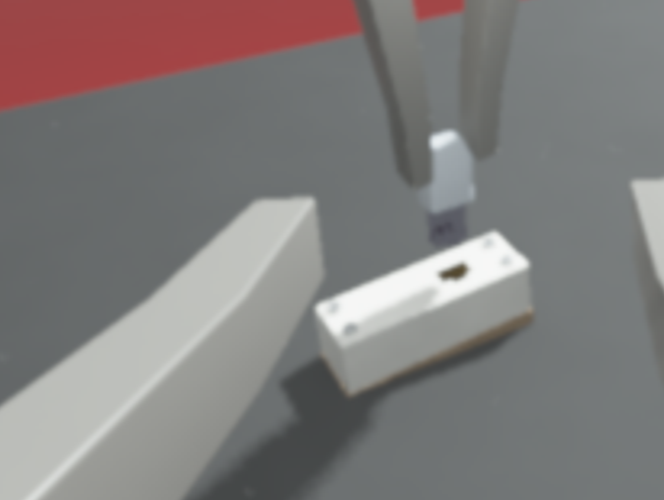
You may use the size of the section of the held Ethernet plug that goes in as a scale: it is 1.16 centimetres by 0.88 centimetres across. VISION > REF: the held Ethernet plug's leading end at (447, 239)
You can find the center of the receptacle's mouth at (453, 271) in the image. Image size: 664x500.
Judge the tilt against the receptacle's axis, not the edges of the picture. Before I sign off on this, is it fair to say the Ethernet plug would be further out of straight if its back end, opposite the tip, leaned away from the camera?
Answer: Yes

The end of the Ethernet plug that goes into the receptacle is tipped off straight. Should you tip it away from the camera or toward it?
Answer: away

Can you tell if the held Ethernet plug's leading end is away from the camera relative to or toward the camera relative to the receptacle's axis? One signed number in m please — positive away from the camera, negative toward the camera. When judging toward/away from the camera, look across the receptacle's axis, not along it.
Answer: -0.0010

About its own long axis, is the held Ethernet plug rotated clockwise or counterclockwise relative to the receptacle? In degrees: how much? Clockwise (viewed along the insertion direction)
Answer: Can't tell exactly from this view: probably between 19° clockwise and 18° counterclockwise. I'd look again from closer, or from another side.
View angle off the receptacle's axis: 51°
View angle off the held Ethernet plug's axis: 60°
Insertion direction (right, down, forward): [0.04, 0.88, 0.48]
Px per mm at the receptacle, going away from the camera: 1.8
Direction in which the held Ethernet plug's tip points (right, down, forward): [0.01, 0.93, 0.37]
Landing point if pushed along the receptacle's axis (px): (451, 273)
